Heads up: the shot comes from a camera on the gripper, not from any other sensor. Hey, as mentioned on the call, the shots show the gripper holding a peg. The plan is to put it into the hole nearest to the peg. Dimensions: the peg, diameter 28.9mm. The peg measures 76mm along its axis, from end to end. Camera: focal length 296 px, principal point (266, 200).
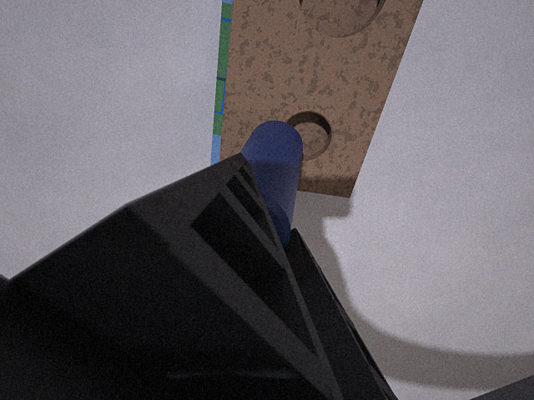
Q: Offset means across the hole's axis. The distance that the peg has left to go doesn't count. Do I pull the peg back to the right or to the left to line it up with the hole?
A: right
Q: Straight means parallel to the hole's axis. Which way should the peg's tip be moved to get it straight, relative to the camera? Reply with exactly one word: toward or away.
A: toward
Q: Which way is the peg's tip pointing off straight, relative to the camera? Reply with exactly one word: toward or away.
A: away
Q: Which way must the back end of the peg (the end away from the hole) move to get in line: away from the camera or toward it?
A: Away from the camera
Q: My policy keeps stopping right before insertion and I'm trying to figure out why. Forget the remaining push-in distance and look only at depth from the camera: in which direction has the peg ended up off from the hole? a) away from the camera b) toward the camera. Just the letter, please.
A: b
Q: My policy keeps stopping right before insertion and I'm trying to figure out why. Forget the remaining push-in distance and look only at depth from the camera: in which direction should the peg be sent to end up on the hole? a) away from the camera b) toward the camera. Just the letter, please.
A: a
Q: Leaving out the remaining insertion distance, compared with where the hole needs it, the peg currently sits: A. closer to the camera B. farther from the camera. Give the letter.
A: A
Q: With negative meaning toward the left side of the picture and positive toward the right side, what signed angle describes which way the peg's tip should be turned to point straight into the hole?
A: -9°
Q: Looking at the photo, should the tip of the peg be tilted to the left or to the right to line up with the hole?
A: To the left.
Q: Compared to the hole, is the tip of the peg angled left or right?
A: Right.
